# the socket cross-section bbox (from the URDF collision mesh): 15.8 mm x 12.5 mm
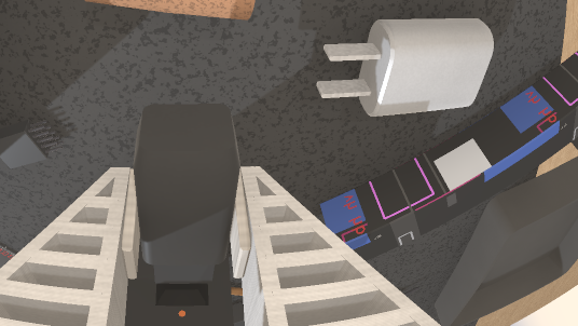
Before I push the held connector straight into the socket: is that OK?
Yes. It's lined up and straight, so guide it straight in.
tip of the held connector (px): (183, 265)
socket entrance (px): (182, 288)
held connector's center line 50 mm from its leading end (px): (186, 142)
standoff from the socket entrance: 15.0 mm
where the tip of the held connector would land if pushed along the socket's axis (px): (182, 288)
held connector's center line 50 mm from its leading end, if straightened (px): (186, 142)
